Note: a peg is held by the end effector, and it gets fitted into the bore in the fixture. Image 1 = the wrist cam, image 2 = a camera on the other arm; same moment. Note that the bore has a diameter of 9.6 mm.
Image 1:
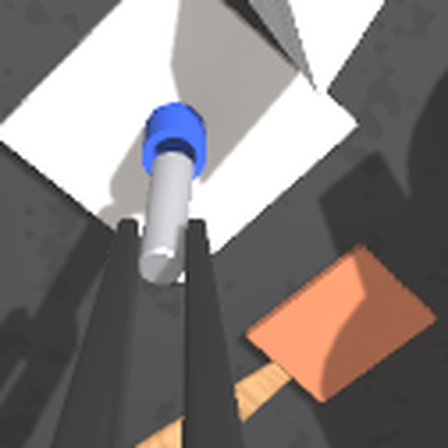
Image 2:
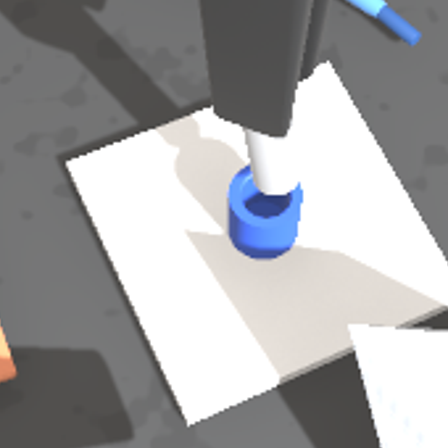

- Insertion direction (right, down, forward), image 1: [0.00, -0.35, 0.94]
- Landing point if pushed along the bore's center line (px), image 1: [174, 150]
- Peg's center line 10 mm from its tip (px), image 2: [271, 145]
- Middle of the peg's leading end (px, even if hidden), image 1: [173, 167]
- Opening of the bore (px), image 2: [265, 194]

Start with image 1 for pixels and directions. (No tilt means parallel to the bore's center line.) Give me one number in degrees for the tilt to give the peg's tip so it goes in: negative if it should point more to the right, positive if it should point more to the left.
+3°

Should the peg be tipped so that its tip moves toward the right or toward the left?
Its tip should move toward the left.
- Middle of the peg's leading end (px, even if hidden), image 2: [276, 177]
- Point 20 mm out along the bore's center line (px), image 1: [171, 201]
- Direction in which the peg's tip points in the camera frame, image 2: [0.10, 0.51, 0.85]
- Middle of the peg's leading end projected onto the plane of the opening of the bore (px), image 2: [274, 197]
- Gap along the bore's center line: 8.1 mm

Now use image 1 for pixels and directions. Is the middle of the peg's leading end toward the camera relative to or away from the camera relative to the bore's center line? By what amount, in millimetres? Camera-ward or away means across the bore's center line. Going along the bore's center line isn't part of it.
Toward, 1.9 mm

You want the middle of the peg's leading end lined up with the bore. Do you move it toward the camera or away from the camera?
Away
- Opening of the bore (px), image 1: [173, 157]

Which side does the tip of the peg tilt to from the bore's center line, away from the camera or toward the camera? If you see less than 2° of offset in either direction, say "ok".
Toward
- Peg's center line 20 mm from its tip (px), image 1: [165, 229]

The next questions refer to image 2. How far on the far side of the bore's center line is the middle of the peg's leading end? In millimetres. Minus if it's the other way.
-0.6

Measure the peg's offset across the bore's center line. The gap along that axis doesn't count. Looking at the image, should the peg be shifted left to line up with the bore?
Yes

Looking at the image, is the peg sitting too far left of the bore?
No
